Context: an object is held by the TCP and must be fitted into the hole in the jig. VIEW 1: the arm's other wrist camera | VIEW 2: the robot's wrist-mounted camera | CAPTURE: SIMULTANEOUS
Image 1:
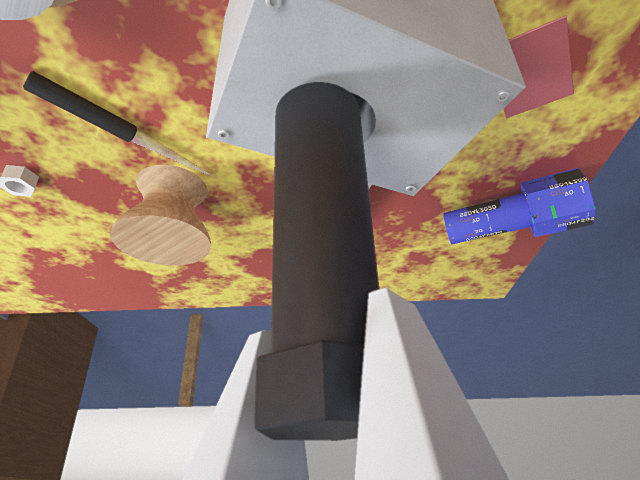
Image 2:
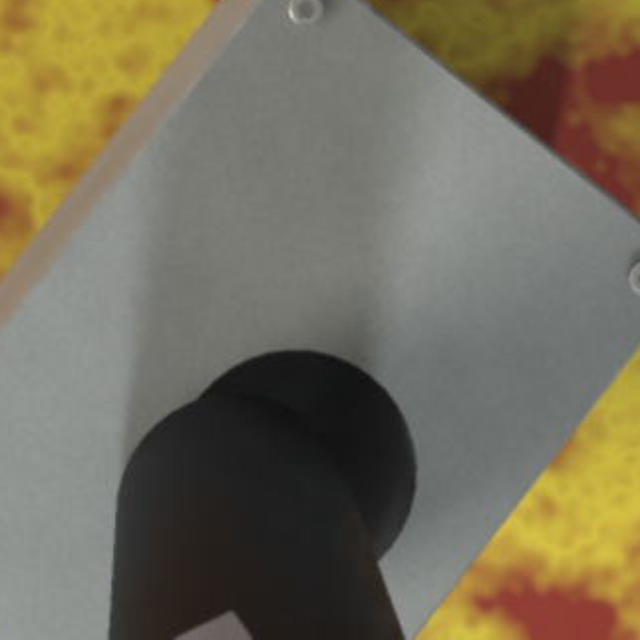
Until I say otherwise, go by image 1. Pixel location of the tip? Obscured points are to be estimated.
(317, 115)
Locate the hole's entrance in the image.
(333, 124)
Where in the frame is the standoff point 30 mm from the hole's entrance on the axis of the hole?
(336, 190)
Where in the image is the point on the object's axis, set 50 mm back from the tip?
(323, 240)
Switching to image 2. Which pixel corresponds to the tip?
(233, 511)
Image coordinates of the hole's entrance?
(294, 472)
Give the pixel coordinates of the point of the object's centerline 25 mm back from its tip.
(247, 607)
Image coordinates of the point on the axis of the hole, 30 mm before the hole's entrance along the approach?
(315, 583)
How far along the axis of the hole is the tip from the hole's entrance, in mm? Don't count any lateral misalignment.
2.7 mm
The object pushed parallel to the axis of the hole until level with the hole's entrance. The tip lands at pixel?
(233, 503)
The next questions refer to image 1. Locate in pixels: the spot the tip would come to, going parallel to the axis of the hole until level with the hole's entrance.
(317, 110)
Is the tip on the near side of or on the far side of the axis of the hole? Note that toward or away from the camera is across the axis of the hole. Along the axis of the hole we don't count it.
Near side
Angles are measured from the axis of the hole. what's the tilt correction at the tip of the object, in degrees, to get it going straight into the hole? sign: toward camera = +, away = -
-1.6°
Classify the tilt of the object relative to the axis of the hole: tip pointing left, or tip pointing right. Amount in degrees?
Left, 0.9°
